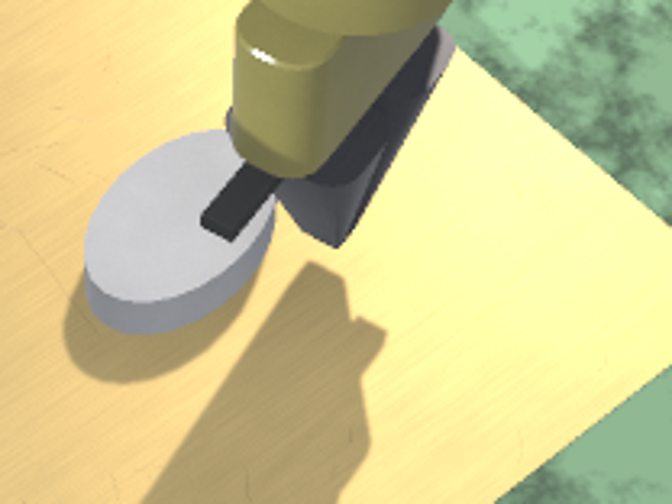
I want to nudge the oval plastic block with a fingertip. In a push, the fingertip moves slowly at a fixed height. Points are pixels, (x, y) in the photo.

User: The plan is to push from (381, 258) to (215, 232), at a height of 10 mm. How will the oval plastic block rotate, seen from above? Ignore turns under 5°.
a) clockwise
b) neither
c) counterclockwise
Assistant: b

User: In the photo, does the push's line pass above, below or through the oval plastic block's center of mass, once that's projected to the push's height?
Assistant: Through it

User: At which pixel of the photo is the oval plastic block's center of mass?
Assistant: (181, 230)

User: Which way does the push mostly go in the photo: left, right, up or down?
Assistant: left
